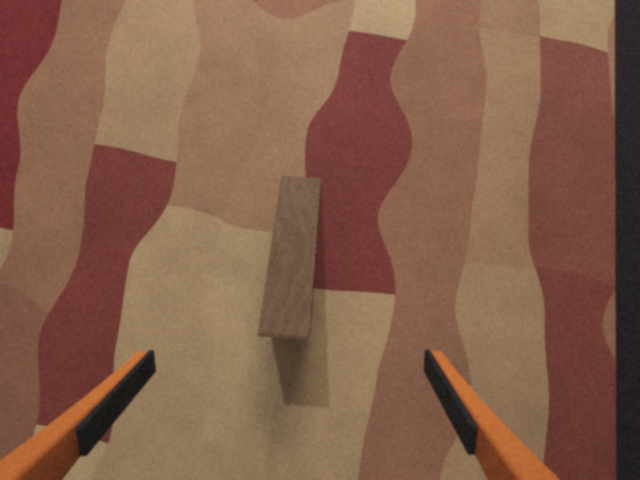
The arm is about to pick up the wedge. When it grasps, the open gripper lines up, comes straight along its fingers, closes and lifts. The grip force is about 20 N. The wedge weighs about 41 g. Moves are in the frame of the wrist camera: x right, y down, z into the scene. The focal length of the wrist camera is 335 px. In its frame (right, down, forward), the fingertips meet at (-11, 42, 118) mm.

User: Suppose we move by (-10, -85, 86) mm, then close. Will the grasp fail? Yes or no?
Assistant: Yes
